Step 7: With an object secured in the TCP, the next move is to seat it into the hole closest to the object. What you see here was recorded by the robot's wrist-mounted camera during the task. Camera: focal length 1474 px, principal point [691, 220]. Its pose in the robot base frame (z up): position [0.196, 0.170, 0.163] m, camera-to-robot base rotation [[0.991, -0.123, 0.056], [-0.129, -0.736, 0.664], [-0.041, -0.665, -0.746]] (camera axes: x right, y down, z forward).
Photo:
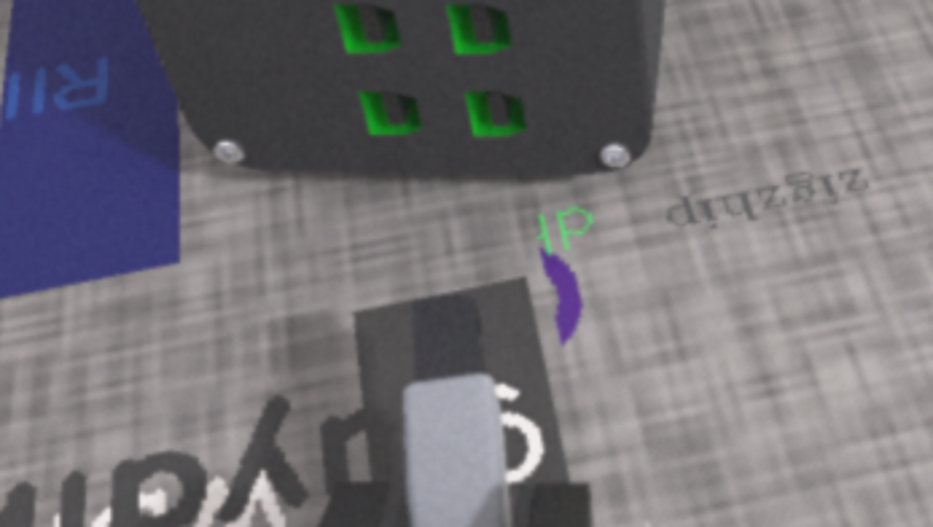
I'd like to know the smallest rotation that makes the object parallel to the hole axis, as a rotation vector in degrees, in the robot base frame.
[-4, 1, -12]

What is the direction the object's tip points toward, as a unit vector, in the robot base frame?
[-0.02, 1.00, 0.08]

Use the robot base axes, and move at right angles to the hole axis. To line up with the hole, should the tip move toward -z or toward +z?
-z

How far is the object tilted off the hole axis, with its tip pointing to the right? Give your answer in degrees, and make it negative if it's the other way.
-12

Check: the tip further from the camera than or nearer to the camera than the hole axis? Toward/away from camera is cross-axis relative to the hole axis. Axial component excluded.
Nearer

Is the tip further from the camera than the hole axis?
No

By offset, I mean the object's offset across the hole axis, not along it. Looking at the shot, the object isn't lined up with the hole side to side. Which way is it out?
Left

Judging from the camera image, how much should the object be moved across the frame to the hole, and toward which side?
1.0 mm toward the right

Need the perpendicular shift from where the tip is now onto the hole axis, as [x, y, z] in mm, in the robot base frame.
[-0.3, 0.1, -4.6]
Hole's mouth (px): [497, 114]
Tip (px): [447, 313]
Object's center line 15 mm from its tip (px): [454, 422]
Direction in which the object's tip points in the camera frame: [-0.15, -0.78, 0.60]
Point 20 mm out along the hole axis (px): [475, 221]
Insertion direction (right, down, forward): [0.05, -0.75, 0.66]
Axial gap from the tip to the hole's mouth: 39.0 mm
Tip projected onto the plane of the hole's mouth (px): [494, 90]
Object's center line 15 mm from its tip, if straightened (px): [426, 418]
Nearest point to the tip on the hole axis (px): [451, 337]
